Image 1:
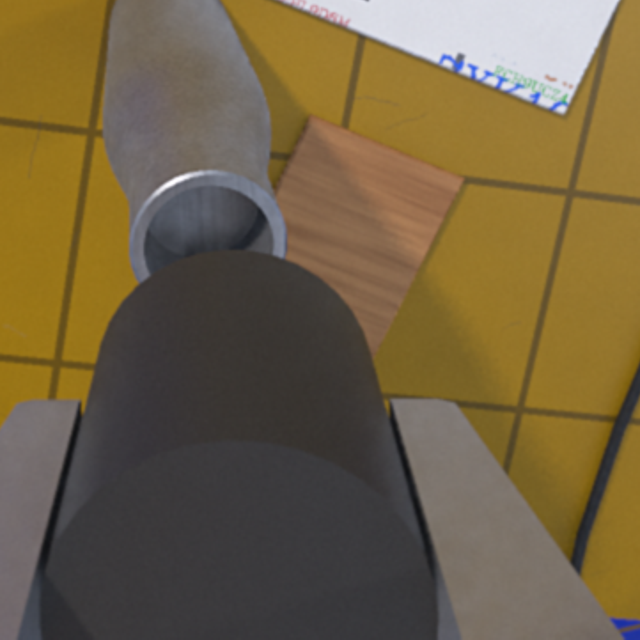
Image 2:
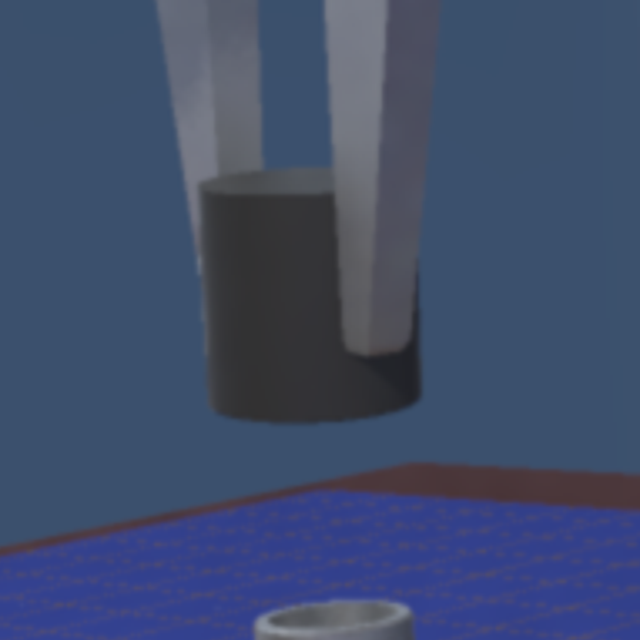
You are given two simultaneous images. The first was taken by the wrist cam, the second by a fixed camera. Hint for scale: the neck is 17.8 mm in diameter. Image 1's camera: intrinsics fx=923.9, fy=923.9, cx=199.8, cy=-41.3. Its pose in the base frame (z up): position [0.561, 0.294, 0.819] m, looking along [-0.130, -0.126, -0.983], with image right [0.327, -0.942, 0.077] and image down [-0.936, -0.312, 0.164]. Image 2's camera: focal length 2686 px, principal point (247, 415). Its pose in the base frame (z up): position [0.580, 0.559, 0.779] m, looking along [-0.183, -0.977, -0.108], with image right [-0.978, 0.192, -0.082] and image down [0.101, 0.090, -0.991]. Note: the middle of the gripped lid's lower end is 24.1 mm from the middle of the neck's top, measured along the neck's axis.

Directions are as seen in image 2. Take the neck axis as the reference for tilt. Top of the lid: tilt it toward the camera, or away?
Away
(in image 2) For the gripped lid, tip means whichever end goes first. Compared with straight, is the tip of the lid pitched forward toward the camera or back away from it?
The tip is pitched back away from the camera.
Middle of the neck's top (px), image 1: (209, 247)
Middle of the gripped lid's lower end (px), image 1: (234, 378)
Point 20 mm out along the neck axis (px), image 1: (228, 351)
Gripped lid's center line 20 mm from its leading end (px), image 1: (237, 563)
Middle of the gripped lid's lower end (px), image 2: (315, 401)
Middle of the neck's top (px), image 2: (333, 615)
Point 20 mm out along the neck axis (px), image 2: (318, 437)
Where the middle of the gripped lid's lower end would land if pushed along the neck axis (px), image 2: (332, 615)
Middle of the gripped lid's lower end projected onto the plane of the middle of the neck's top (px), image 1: (209, 246)
